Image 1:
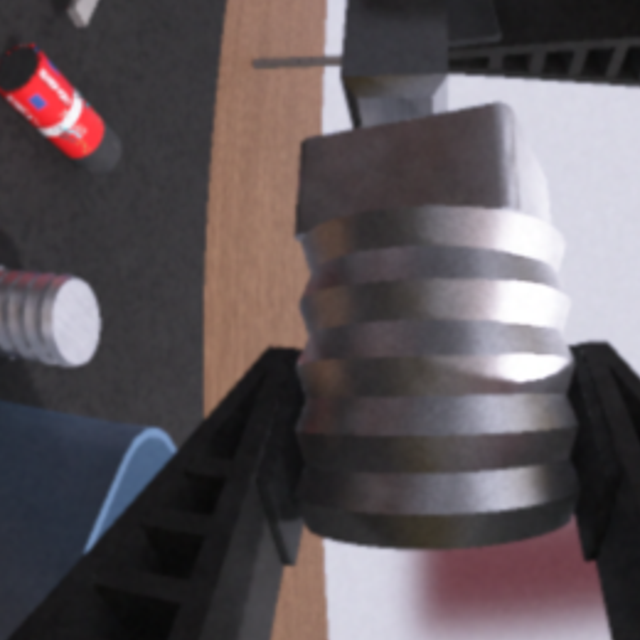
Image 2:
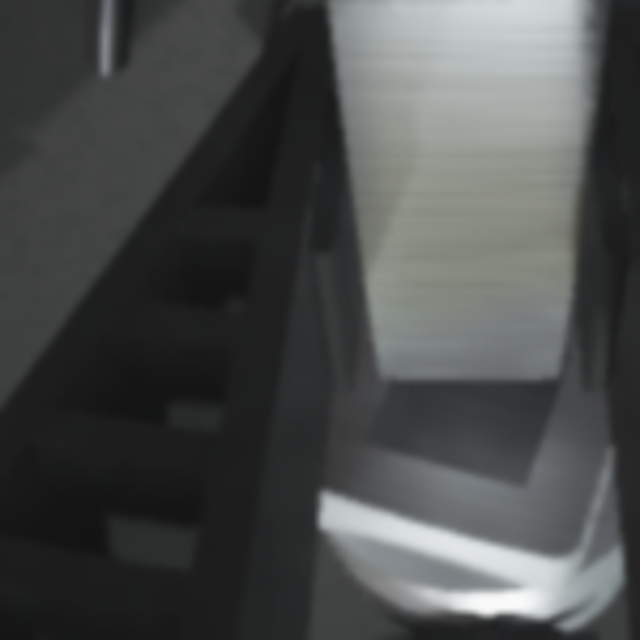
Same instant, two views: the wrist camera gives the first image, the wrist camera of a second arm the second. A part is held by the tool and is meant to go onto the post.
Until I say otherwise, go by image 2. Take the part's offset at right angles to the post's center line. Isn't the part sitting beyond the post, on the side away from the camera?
No
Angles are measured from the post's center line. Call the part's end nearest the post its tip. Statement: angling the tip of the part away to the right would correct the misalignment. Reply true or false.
true
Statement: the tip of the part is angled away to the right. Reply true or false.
false
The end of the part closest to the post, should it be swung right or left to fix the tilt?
It should be swung right.
